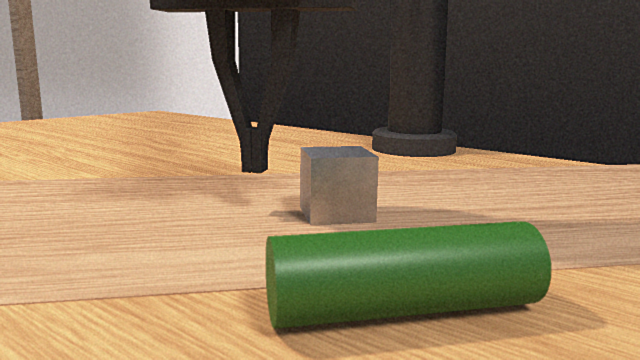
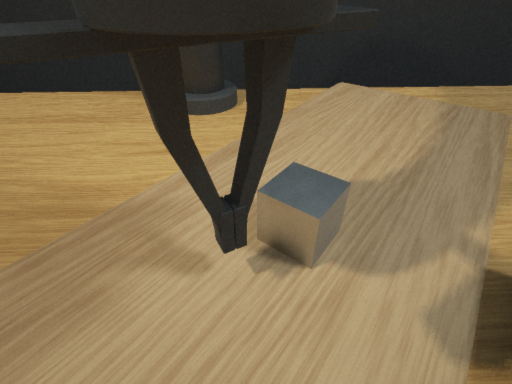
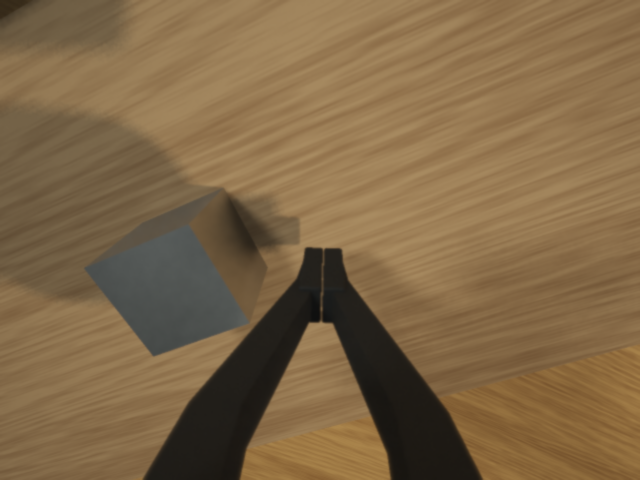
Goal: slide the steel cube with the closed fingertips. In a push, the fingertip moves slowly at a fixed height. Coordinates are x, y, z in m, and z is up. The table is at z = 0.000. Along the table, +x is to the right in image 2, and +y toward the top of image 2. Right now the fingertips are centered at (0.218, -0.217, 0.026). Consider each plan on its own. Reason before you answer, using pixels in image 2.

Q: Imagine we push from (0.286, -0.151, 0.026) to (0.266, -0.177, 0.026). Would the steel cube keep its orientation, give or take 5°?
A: Center of mass: (301, 212)
Path: (334, 171) to (311, 194)
Looking along the push, its line passes 0.001 m right of the center of mass.
That leaves almost no lever to turn it.
Answer: Yes

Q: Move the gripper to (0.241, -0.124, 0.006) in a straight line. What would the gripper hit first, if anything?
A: Path of the gripper's tip: (231, 242) to (267, 174)
Height above the table: 0.026 m to 0.006 m
After 0.024 m, a finger hits the steel cube at (257, 190).
Answer: The steel cube
